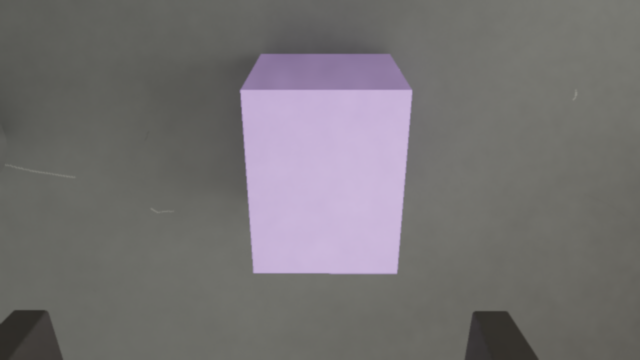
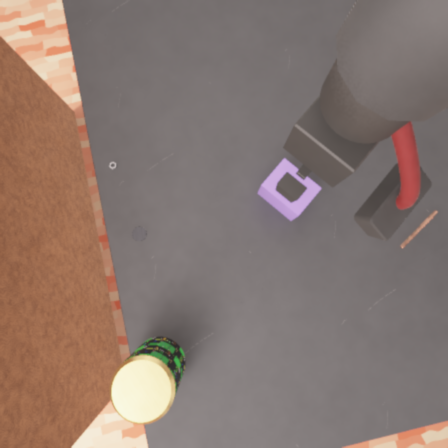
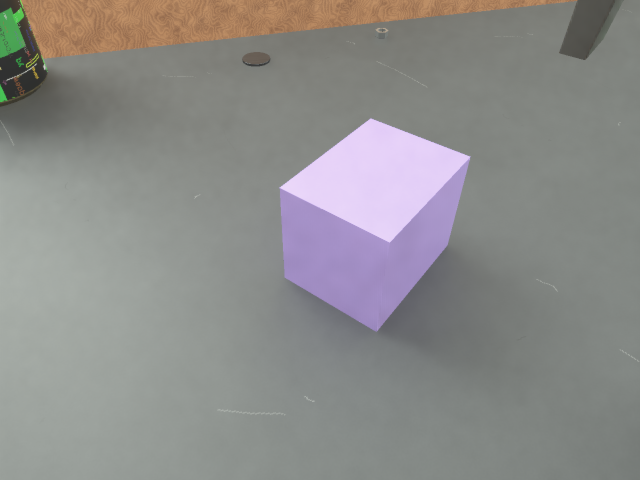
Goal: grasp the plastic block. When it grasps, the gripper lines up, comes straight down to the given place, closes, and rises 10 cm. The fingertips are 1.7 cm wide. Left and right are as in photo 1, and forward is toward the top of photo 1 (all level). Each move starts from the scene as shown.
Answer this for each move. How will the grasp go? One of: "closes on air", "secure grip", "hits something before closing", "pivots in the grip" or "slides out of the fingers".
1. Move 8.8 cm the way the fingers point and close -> secure grip
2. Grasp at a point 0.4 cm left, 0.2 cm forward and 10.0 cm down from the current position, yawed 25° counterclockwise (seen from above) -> hits something before closing
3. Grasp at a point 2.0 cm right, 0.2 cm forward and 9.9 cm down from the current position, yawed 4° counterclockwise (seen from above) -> secure grip
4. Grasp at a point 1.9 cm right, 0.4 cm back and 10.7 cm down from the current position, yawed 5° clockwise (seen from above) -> secure grip
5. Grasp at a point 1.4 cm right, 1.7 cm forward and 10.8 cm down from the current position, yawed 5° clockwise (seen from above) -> secure grip
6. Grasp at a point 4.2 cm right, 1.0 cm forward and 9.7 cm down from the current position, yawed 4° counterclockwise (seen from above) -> hits something before closing
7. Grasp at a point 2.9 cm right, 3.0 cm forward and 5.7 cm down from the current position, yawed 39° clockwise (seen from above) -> closes on air
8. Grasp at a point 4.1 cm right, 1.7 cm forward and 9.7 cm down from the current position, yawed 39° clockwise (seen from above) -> slides out of the fingers
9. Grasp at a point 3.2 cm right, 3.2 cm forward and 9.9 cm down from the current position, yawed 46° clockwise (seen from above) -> slides out of the fingers
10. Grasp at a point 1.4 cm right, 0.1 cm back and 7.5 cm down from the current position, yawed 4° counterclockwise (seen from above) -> secure grip
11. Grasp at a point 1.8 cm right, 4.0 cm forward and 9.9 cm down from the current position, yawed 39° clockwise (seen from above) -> slides out of the fingers
